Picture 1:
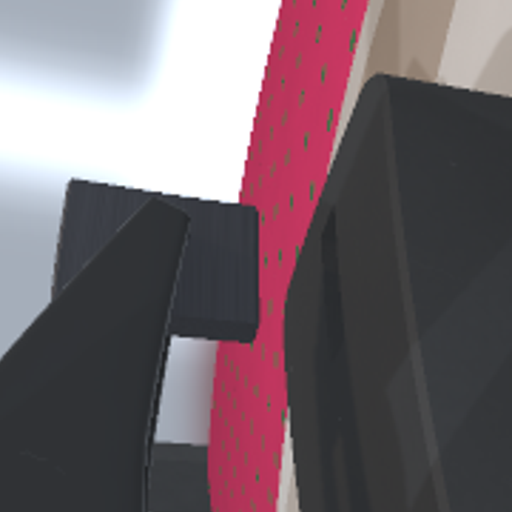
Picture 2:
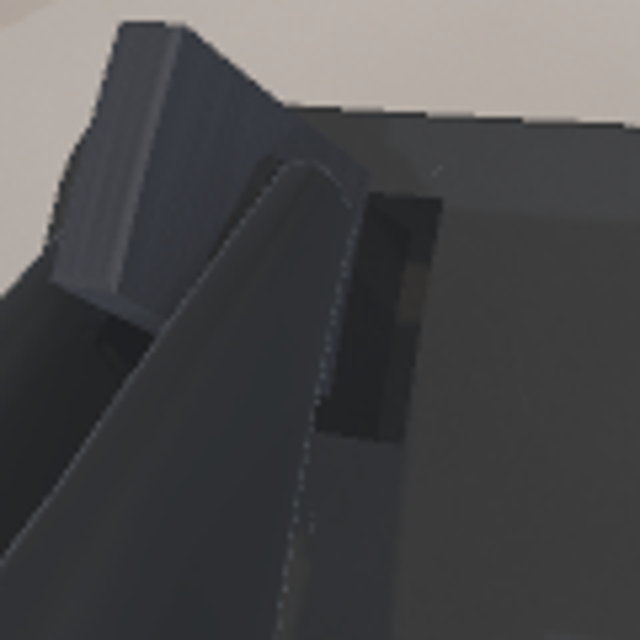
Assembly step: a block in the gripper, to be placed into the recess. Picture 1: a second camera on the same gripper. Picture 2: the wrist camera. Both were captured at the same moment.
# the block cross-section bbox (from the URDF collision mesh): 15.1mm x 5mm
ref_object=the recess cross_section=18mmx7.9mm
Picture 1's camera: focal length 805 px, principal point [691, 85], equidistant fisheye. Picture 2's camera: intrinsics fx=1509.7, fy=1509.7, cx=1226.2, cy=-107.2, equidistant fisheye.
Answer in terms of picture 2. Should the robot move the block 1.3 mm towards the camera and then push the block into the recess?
Not yet. That move goes the wrong way. Shift the block 1.3 mm away from the camera. Then slide it straight in.
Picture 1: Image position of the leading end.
[256, 273]
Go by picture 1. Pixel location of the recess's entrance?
[331, 284]
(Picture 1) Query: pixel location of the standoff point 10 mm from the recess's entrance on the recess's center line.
[249, 276]
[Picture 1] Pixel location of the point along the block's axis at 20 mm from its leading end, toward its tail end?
[85, 251]
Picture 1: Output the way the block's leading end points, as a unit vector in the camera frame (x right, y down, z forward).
[0.79, 0.17, 0.60]
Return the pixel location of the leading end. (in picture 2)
[322, 281]
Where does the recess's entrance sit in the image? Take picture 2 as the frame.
[375, 314]
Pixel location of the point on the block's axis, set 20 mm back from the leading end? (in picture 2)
[143, 169]
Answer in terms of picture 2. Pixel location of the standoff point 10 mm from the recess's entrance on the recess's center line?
[302, 271]
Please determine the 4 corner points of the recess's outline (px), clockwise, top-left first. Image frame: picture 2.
[354, 190], [444, 198], [403, 445], [309, 430]
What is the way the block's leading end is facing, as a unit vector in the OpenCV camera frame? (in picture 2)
[-0.01, 0.50, 0.86]
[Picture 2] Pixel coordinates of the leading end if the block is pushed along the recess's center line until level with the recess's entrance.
[389, 320]
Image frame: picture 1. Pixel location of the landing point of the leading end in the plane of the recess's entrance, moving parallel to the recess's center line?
[333, 281]
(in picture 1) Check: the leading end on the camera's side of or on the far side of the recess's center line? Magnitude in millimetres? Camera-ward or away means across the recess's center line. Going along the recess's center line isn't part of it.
camera's side, 1.3 mm
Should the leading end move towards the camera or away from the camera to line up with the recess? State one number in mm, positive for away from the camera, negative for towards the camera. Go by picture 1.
+1.3
